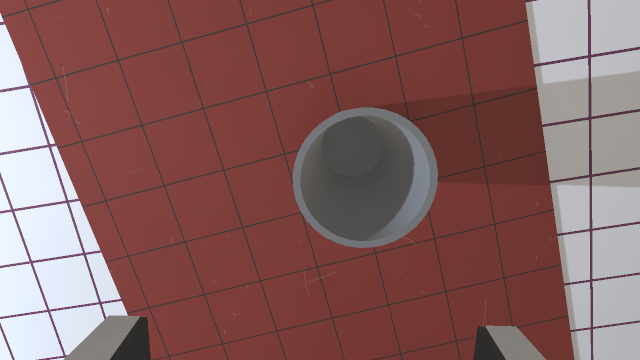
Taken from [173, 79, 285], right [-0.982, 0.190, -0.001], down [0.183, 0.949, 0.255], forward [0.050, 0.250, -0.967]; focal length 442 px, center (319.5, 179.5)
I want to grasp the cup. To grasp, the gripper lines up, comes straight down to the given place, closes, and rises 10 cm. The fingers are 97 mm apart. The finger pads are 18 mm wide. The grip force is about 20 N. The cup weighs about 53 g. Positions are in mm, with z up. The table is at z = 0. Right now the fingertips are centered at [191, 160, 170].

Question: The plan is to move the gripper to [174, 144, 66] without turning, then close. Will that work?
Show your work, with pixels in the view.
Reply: Open fingertips: [248, 188] and [437, 193]
Their height above the table: 66 mm
Way in: clear.
The fingers overlap it by 23 mm from their tips.
Width at the pads: 65 mm
Once gripped, the pads press on it head-on.
Weight: about 53 g
Center of mass: [357, 159], 12 mm horizontally from the middle of where it's gripped
The pads can hold that.
Answer: Yes.

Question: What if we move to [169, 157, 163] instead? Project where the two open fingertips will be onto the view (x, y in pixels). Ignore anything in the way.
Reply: [224, 313] and [536, 321]

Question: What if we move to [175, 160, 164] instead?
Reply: [206, 324] and [519, 333]
